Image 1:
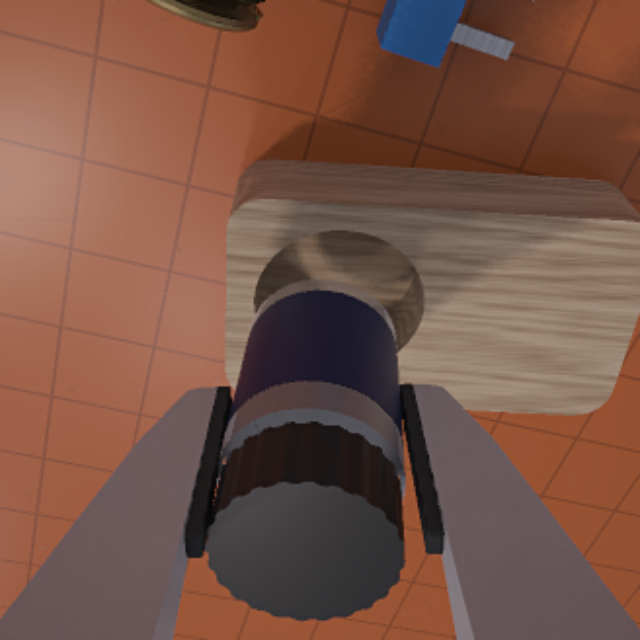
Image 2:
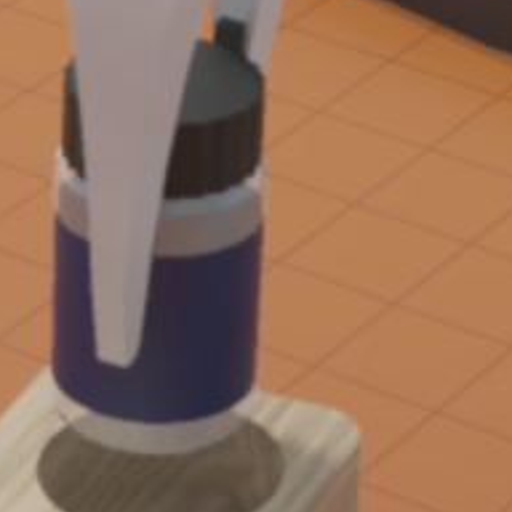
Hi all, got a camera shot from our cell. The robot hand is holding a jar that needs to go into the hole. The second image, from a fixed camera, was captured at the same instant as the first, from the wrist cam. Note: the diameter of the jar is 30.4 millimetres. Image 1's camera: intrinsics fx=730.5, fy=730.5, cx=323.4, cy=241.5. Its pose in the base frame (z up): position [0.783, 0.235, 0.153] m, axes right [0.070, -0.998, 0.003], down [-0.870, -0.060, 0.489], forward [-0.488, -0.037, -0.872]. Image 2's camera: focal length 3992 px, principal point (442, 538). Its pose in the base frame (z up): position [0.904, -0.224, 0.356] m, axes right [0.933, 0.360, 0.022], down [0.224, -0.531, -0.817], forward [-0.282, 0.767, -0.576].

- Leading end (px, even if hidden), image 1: (323, 336)
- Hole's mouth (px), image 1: (339, 305)
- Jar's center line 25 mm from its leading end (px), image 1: (316, 416)
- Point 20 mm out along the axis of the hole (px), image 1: (341, 363)
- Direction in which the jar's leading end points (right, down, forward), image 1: [0.05, -0.46, 0.89]
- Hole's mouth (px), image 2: (161, 466)
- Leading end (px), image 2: (152, 407)
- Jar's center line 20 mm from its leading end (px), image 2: (156, 291)
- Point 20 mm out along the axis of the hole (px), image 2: (158, 354)
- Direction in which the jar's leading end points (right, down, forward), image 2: [-0.07, 0.84, 0.54]
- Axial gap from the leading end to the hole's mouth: 7.8 mm
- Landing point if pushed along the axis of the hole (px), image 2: (153, 451)
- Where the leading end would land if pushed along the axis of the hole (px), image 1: (323, 314)
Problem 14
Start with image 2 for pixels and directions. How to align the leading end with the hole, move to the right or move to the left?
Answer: Right
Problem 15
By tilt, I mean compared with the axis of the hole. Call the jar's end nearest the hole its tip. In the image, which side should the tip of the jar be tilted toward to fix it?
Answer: Right
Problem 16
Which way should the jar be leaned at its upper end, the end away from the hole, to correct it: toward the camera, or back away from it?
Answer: Toward the camera
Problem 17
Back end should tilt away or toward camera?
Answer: toward
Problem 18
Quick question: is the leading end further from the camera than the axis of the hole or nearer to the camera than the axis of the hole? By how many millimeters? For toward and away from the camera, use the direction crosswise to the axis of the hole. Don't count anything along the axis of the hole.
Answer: Further, 4.2 mm
